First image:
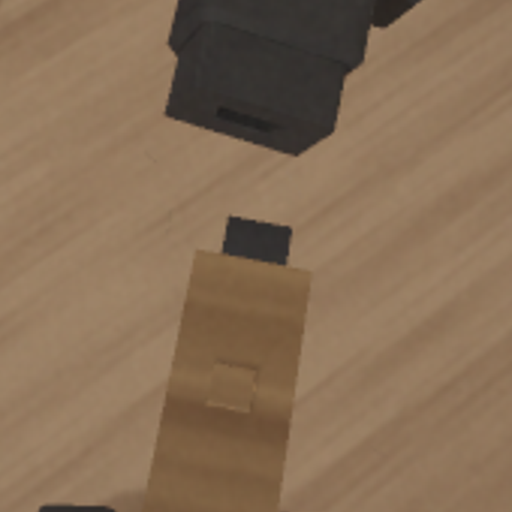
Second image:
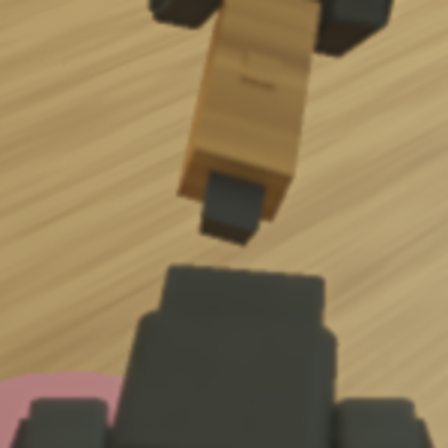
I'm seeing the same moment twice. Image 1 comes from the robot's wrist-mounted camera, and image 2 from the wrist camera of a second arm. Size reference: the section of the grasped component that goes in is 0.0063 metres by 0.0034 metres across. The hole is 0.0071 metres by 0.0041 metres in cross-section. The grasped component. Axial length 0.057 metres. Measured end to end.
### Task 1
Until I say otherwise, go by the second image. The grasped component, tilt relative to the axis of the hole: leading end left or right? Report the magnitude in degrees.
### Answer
left, 1°
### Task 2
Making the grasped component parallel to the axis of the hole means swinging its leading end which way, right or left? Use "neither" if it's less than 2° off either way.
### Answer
neither
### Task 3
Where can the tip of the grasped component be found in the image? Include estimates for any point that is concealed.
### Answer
(225, 232)
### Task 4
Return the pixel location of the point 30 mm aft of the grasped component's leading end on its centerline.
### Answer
(264, 21)
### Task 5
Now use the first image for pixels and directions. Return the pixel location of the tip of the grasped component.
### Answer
(259, 229)
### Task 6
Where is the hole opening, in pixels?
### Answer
(246, 122)
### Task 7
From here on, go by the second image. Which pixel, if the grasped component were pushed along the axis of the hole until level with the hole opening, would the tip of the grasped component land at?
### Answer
(212, 304)
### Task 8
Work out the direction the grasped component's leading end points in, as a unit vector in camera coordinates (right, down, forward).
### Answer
[-0.16, 0.64, -0.75]
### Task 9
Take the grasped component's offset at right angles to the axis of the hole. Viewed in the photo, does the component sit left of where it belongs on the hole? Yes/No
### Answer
Yes
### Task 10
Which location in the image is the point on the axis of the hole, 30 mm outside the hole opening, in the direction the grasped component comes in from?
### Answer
(272, 135)
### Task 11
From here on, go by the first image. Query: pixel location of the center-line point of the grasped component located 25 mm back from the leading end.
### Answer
(215, 479)
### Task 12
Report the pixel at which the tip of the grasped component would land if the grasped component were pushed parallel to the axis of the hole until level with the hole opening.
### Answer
(280, 128)
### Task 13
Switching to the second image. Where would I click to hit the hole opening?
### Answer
(245, 318)
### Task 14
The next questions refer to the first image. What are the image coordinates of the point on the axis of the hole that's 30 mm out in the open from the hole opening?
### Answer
(180, 423)
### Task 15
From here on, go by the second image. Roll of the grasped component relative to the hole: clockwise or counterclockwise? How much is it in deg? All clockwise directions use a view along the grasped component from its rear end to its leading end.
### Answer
counterclockwise, 16°
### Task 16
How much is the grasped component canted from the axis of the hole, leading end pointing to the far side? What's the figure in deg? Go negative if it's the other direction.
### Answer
+16
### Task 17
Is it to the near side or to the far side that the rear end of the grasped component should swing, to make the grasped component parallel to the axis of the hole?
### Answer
far side
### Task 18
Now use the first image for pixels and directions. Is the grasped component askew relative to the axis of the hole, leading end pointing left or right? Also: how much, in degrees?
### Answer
left, 2°
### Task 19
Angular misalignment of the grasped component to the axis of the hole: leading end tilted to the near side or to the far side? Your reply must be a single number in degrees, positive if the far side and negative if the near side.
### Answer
+16
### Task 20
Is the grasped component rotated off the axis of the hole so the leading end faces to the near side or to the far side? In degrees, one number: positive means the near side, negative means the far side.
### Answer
-16
